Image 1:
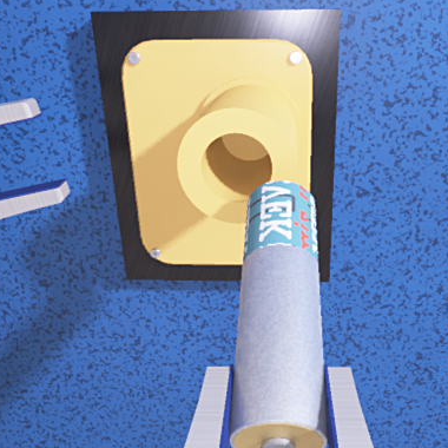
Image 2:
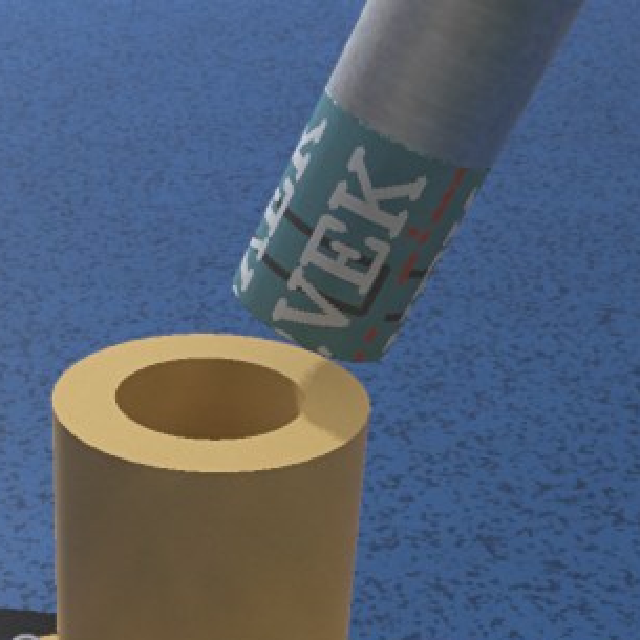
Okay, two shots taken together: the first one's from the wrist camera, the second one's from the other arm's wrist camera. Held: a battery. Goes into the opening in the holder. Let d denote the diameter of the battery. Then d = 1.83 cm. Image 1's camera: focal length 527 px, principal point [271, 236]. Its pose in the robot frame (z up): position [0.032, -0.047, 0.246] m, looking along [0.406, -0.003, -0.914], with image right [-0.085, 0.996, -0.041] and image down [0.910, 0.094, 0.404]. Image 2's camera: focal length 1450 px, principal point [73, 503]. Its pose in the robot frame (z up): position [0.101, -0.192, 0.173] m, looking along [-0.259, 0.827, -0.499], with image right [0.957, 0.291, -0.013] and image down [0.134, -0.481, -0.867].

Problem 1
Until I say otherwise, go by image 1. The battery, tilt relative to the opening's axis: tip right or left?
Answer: Left
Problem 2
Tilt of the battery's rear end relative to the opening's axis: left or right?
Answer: Right
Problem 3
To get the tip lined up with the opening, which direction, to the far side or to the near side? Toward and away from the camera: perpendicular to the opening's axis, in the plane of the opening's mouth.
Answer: Near side
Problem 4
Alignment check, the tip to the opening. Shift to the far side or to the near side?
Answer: Near side
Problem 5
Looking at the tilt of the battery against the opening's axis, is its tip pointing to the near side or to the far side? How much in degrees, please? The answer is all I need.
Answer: 21° to the near side
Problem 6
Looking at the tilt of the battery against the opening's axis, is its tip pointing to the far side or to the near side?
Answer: Near side
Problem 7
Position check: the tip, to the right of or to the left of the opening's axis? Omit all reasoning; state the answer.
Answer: Right
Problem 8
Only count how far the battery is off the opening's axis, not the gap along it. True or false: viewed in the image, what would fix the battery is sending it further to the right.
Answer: False
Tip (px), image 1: [281, 205]
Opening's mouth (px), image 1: [236, 168]
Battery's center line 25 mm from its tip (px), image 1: [280, 276]
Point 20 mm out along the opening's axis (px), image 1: [228, 192]
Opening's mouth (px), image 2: [209, 396]
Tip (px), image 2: [308, 317]
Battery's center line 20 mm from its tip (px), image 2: [396, 149]
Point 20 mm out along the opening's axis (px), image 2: [216, 209]
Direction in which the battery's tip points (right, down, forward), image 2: [-0.36, 0.78, 0.52]
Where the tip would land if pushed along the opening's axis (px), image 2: [305, 355]
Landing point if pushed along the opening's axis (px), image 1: [281, 200]
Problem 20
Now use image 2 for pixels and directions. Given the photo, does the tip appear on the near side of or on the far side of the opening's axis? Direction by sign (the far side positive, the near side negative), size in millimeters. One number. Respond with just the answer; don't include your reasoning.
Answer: +11.5
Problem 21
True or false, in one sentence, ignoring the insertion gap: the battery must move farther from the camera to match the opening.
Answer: False, it must not move farther from the camera.
